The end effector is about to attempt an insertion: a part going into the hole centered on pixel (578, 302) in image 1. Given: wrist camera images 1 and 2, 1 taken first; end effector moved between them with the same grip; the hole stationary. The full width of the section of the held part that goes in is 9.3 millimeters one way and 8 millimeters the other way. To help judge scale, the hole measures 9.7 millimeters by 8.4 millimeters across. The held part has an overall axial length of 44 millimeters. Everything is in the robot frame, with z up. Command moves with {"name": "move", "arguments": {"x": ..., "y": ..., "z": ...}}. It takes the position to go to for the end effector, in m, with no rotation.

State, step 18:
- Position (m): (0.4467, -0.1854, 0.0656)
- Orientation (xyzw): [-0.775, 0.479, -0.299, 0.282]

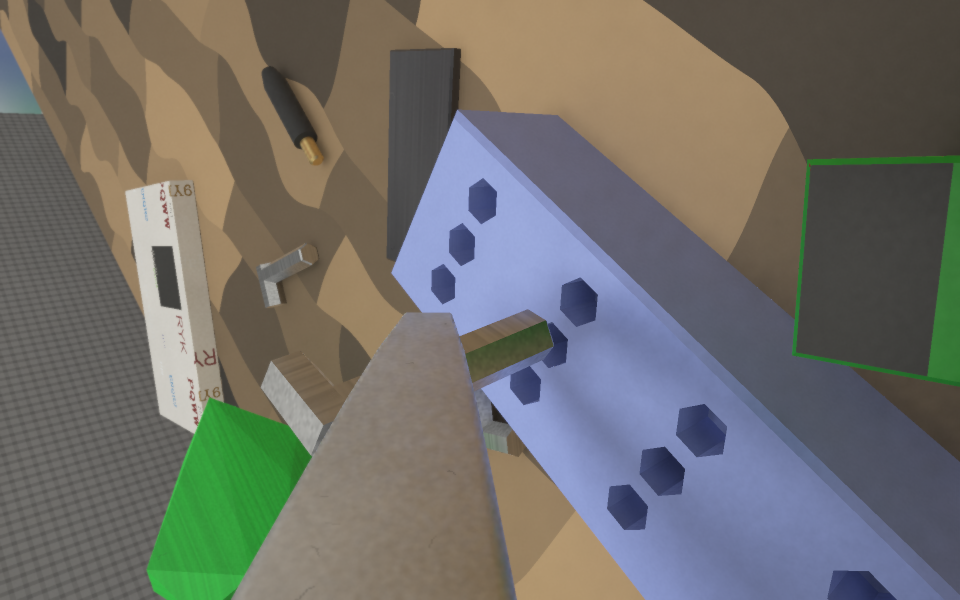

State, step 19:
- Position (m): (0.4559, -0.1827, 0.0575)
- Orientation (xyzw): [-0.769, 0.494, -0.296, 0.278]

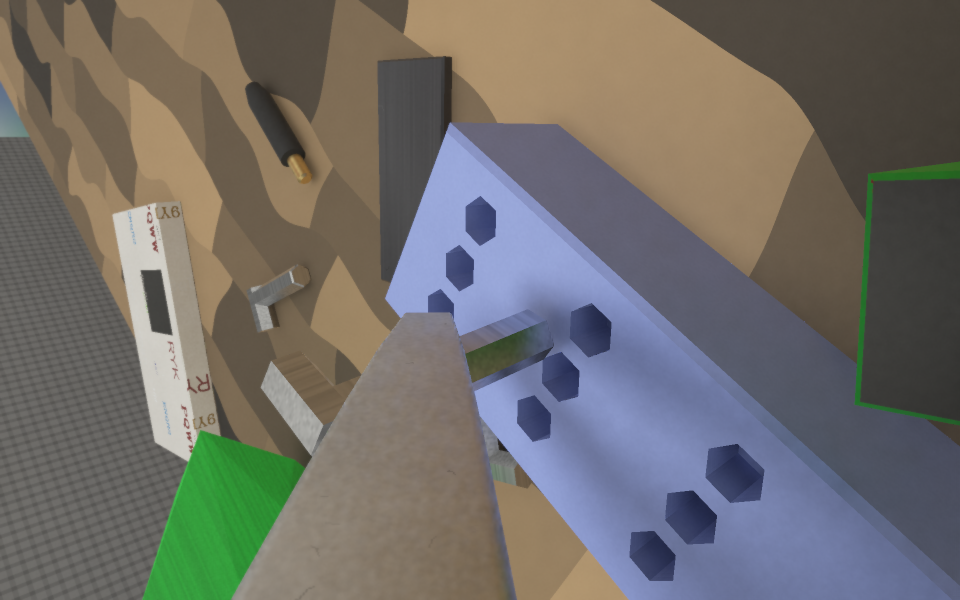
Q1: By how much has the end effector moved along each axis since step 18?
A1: (0.0092, 0.0027, -0.0081)
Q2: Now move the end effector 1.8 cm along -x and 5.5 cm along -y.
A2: {"name": "move", "arguments": {"x": 0.4379, "y": -0.2377, "z": 0.0575}}
